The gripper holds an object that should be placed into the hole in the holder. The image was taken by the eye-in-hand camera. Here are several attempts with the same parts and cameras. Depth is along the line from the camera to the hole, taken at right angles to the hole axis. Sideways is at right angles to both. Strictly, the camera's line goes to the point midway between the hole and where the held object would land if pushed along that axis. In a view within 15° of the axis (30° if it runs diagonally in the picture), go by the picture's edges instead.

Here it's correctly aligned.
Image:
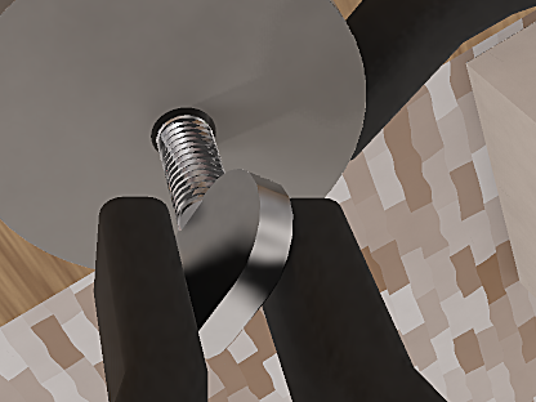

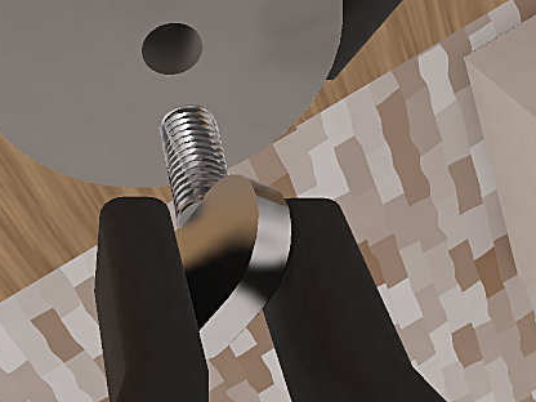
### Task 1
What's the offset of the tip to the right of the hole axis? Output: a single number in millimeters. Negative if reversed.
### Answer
-0.6
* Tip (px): (187, 124)

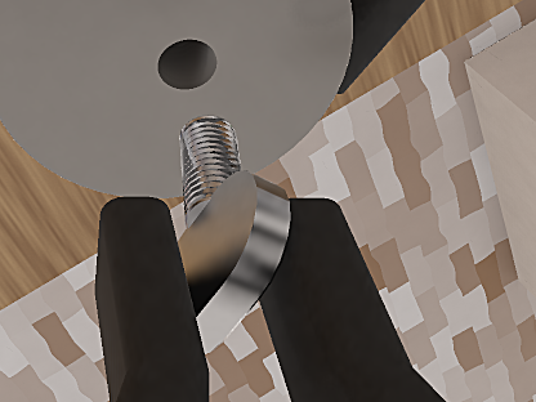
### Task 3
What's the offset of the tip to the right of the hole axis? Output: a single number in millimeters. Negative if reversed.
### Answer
-0.2
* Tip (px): (208, 136)
